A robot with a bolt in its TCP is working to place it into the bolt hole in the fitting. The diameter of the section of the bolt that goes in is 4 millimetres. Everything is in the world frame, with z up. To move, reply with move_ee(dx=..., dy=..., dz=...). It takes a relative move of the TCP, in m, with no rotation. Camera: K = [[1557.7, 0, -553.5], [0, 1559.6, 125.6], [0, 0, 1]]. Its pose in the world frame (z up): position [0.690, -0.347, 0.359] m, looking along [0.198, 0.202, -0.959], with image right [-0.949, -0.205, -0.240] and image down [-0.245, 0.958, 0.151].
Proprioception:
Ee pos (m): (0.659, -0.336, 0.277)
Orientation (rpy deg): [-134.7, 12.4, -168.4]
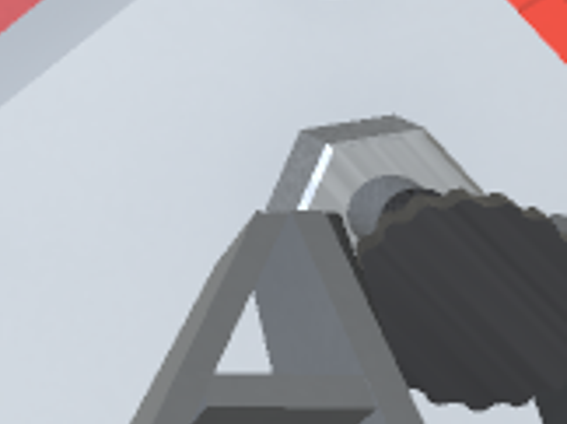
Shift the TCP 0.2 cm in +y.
move_ee(dx=0.000, dy=0.002, dz=0.000)

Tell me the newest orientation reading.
[-134.7, 12.4, -168.4]
